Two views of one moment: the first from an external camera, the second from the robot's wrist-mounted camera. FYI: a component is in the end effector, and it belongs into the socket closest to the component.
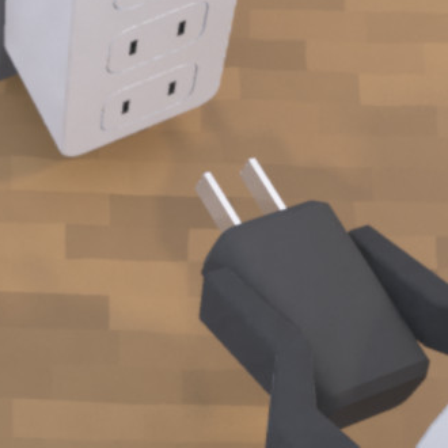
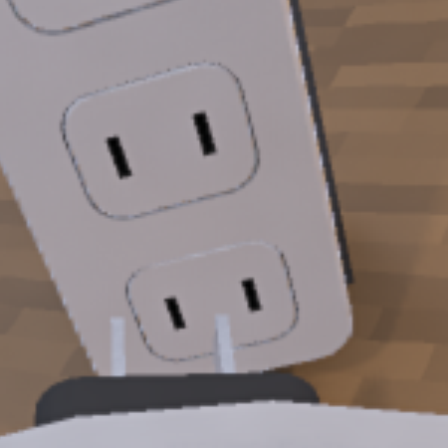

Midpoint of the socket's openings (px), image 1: (157, 37)
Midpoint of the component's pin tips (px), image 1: (223, 172)
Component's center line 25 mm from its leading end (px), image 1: (280, 262)
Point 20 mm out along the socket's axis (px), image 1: (196, 106)
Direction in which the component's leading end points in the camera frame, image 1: [-0.44, -0.76, 0.48]
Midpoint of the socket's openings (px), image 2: (161, 145)
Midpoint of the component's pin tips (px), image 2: (169, 334)
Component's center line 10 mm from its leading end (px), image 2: (173, 389)
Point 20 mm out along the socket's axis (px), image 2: (162, 229)
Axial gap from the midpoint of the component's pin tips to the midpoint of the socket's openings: 35.5 mm
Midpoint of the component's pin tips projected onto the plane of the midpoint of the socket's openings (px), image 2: (166, 175)
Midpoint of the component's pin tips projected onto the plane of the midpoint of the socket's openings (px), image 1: (153, 48)
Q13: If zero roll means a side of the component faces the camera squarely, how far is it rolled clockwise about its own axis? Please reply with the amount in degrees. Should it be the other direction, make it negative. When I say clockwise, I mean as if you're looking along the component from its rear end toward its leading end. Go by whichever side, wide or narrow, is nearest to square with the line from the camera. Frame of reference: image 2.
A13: 4
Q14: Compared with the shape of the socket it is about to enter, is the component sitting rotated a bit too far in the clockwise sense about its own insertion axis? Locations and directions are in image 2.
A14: Yes
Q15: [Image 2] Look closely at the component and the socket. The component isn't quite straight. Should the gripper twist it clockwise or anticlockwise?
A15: anticlockwise
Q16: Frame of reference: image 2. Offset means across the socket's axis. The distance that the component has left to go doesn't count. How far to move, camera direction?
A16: 4.7 mm toward the camera.
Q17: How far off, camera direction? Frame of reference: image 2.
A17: 4.7 mm too far from the camera.
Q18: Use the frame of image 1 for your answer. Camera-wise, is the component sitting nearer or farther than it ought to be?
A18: farther
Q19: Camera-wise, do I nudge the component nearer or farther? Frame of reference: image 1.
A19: nearer
